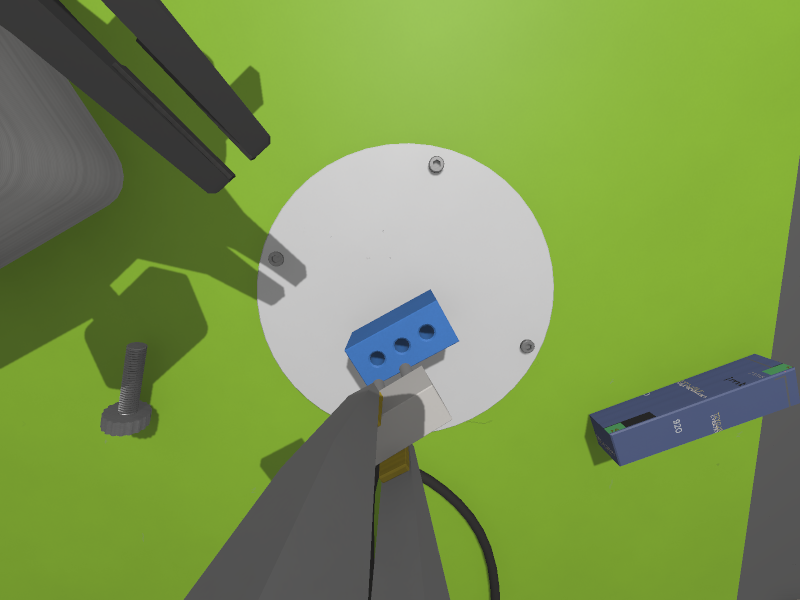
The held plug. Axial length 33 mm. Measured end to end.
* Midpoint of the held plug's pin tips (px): (378, 384)
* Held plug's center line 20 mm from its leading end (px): (383, 411)
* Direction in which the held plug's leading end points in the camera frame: [-0.15, -0.19, 0.97]
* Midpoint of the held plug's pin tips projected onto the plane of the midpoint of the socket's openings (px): (380, 369)
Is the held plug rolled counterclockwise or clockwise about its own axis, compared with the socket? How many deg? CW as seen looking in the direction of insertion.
0 deg
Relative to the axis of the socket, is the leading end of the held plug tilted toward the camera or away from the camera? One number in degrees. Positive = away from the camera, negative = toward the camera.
2
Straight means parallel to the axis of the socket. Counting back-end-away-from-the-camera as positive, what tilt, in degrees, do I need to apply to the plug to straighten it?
2 degrees
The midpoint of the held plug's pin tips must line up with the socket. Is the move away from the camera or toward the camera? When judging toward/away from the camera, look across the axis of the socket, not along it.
Toward
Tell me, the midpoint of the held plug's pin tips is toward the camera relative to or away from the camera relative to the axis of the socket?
Away
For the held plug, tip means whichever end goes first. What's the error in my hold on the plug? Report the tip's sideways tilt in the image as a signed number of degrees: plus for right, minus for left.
-7°
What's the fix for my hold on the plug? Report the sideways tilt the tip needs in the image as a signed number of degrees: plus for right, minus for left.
7°
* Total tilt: 8 deg
